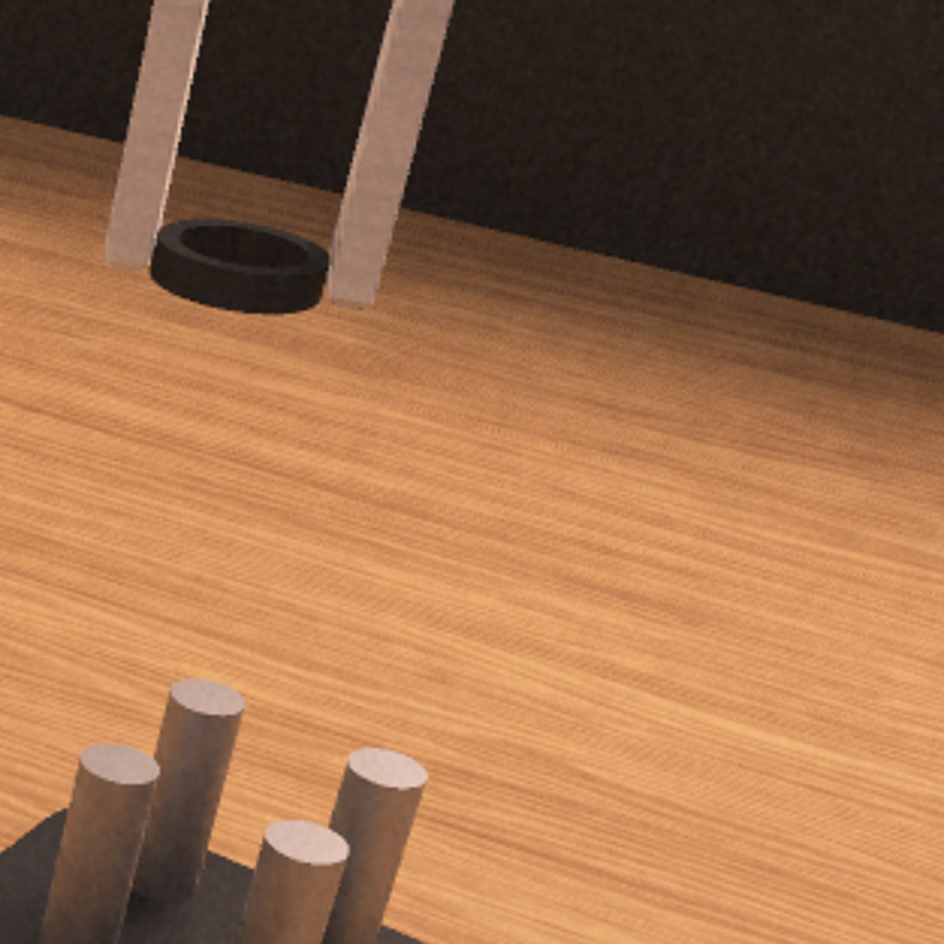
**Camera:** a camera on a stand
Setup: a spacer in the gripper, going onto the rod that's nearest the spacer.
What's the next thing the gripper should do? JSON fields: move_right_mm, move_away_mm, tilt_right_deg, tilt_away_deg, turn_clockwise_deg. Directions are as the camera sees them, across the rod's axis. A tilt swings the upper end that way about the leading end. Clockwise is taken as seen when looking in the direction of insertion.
{"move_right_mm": -0.1, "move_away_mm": -1.8, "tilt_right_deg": 0, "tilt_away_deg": 0, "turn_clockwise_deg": 0}
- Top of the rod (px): (120, 763)
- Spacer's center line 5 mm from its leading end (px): (241, 254)
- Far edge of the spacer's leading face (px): (239, 261)
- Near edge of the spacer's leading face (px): (228, 311)
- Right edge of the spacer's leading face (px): (320, 300)
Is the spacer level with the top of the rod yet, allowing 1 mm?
No
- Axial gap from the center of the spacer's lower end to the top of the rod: 87.3 mm
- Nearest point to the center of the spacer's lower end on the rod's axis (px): (233, 288)
